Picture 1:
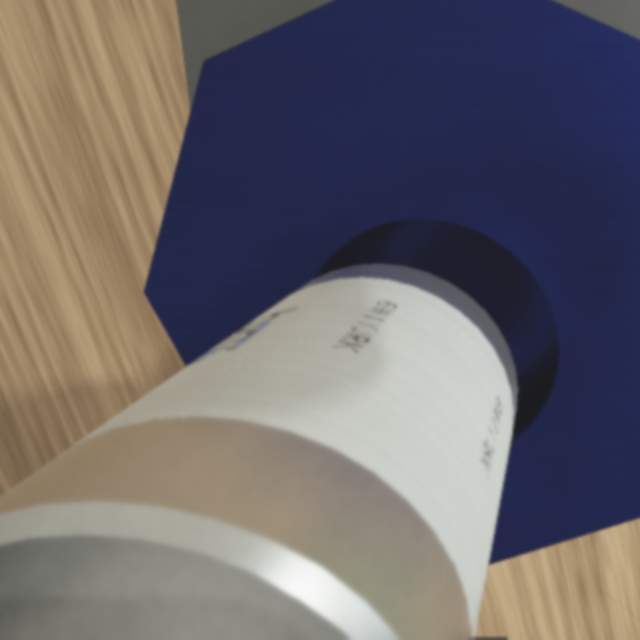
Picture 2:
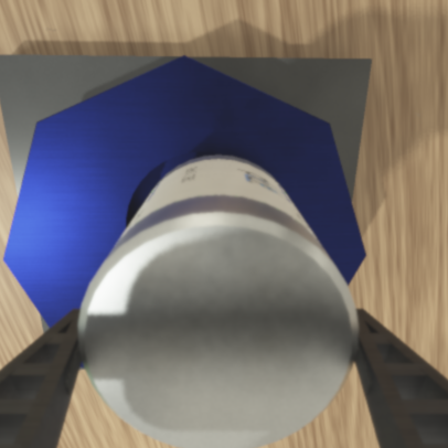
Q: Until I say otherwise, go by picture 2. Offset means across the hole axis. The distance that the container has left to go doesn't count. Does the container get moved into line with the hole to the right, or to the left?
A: left
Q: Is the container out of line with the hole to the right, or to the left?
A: right
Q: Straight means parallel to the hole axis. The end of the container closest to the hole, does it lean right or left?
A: It leans right.
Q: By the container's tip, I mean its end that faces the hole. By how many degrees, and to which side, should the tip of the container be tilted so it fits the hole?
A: 3° to the left
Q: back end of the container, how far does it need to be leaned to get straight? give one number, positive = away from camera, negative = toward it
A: +2°
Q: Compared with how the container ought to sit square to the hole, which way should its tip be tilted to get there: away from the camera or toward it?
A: Toward it
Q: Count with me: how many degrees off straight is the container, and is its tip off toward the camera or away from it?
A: 2 degrees, away from the camera.
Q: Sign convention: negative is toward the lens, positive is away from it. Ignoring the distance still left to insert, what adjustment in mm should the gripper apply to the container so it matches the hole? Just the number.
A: 3.7
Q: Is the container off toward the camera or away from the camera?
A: toward the camera
